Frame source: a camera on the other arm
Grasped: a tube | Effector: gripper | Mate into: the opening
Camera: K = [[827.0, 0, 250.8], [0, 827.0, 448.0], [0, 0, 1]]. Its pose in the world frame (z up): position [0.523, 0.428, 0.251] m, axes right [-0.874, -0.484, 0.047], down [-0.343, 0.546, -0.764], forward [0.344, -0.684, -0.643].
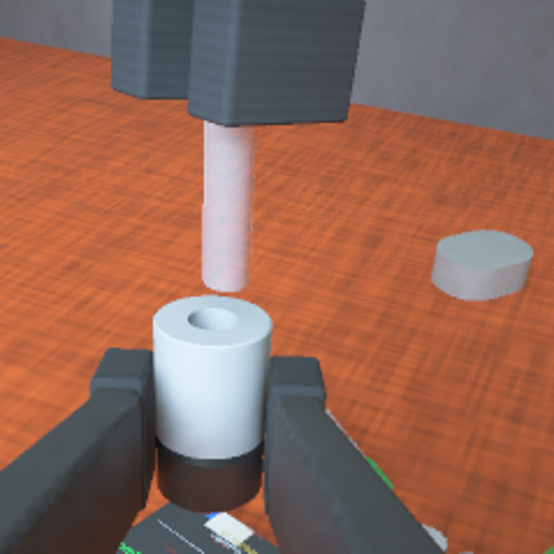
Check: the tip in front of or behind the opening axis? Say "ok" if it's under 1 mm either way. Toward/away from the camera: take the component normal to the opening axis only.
behind

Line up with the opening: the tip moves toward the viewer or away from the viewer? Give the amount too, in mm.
toward, 2.1 mm
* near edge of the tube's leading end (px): (226, 291)
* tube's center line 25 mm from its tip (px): (230, 140)
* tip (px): (226, 283)
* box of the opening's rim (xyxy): [187, 308, 238, 330]
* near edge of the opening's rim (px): (212, 330)
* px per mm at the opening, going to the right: 5.5

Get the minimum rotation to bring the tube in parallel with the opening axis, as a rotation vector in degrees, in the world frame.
[1, 0, 0]
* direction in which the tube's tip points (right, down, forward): [-0.04, 0.82, 0.57]

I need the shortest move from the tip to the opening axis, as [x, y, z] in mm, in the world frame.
[0.8, 2.9, 0.2]
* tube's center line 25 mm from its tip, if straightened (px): (230, 139)

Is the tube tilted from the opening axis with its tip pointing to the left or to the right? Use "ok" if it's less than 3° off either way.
ok
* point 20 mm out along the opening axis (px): (215, 211)
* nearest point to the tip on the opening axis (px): (213, 287)
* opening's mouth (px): (213, 319)
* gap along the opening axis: 6.2 mm

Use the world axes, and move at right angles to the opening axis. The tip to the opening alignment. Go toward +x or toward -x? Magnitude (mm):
+x, 0.8 mm
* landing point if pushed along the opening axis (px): (225, 314)
